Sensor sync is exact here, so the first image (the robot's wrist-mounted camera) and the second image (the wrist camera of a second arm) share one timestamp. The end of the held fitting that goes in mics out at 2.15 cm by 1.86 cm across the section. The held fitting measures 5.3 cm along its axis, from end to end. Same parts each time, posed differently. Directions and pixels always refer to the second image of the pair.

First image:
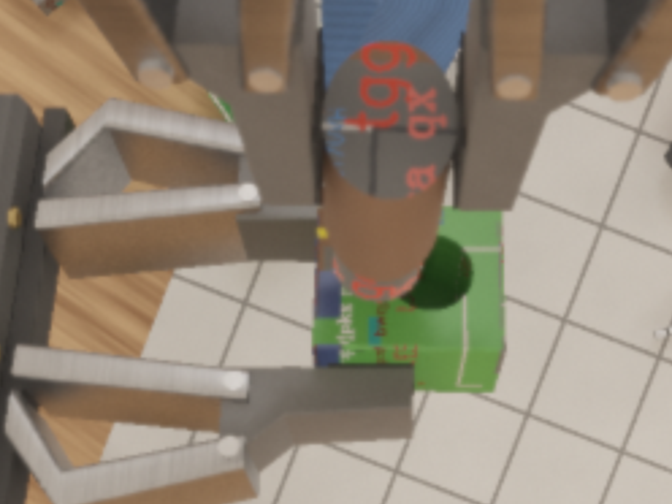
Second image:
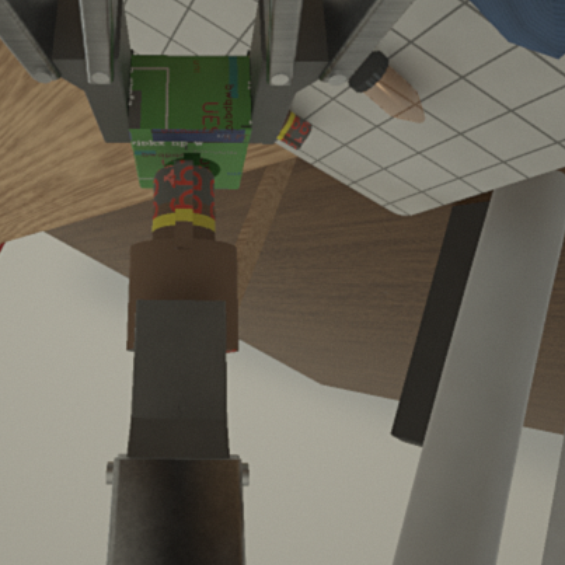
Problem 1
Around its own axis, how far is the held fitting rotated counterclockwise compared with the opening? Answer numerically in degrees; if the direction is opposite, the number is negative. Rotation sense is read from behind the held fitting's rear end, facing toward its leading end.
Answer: -1
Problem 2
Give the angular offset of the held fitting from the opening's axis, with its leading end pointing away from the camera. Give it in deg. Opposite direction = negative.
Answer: -2
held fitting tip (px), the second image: (184, 176)
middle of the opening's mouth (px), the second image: (191, 170)

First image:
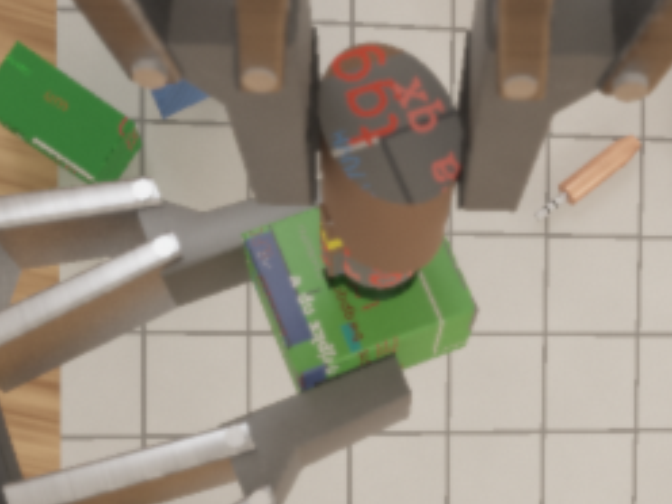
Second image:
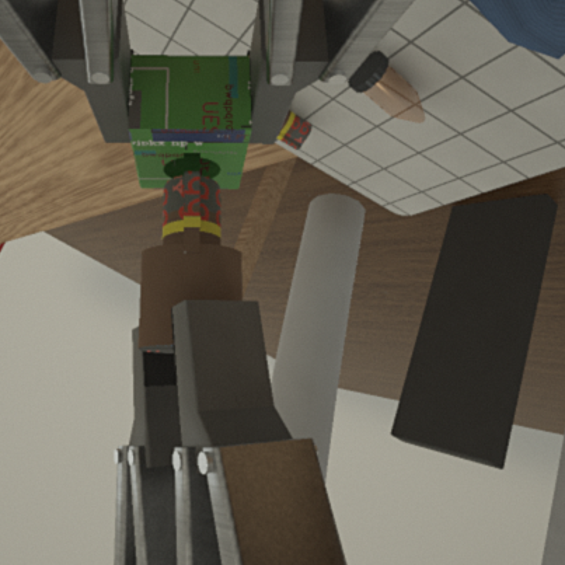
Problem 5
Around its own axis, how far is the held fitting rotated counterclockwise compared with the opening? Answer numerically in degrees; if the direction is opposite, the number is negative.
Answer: 0
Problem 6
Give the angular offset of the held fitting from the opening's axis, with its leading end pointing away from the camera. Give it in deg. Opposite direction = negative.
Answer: 0
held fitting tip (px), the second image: (191, 186)
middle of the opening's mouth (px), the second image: (191, 170)

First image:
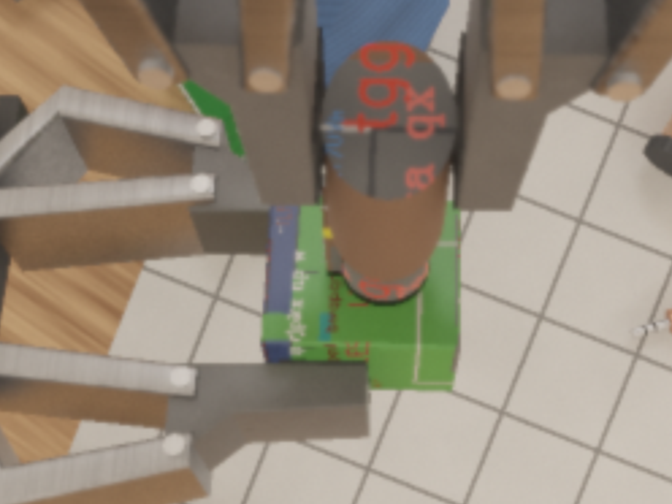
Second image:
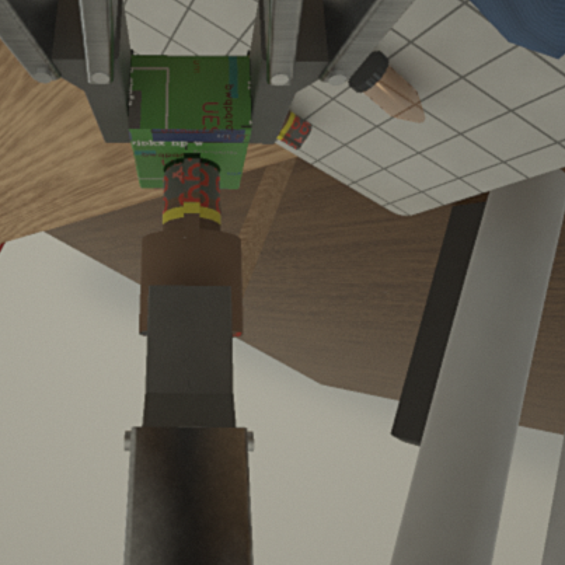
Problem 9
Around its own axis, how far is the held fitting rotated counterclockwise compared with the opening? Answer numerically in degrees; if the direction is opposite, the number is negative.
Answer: 0
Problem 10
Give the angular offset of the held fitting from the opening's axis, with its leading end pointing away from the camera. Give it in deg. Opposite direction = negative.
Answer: 0
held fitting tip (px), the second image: (191, 174)
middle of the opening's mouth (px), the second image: (191, 170)
